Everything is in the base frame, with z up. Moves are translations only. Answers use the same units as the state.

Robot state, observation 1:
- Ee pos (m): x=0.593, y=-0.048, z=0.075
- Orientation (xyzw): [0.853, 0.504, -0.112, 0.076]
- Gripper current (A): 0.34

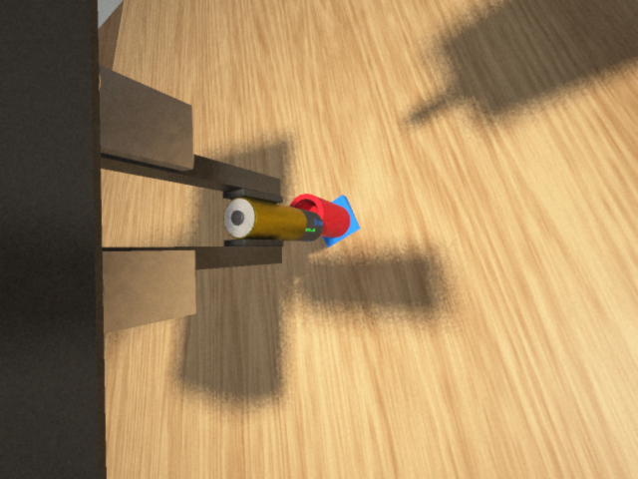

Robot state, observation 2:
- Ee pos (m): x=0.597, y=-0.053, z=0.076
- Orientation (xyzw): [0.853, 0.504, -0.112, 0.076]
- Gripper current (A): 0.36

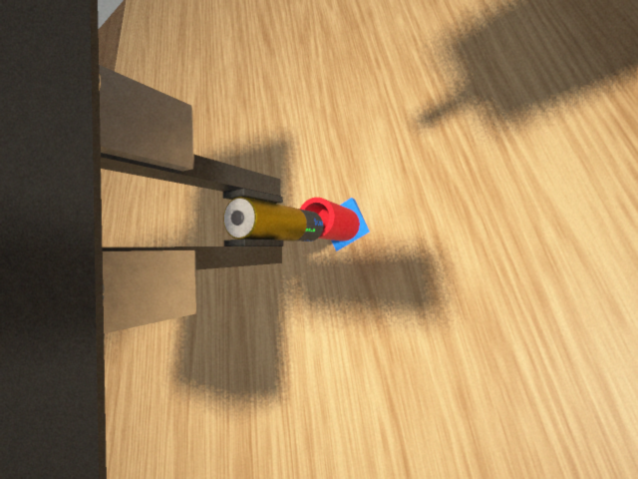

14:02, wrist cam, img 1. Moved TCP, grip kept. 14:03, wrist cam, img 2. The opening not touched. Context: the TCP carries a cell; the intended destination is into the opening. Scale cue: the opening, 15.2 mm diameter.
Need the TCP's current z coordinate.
0.076

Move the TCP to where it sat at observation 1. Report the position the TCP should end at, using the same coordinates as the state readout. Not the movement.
x=0.593, y=-0.048, z=0.075
